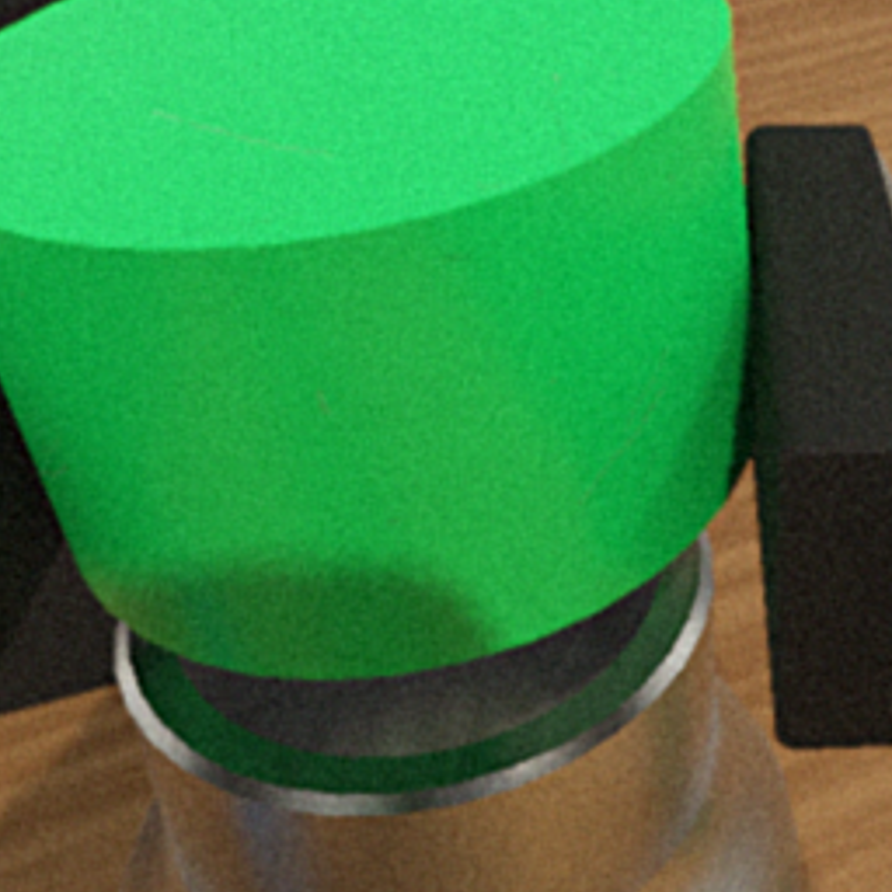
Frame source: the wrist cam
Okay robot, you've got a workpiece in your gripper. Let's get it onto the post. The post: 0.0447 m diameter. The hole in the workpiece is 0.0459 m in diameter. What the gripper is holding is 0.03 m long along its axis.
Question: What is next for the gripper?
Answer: Swing the workpiece's upper end 4° right, pivoting on its leading end. Shift the workpiece 1.8 mm left. Then slide it straight on.
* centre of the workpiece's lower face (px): x=427, y=429
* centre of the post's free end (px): x=423, y=568
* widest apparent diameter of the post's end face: 583 px
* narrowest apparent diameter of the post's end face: 378 px
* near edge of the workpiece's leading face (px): x=465, y=664
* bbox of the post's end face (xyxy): [127, 404, 699, 793]
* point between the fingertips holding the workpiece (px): x=431, y=266
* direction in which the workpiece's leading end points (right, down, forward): [0.06, 0.84, 0.54]
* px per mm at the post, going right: 13.4
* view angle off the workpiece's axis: 54°
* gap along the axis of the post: 12.8 mm
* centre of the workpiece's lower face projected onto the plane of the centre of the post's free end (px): x=446, y=561
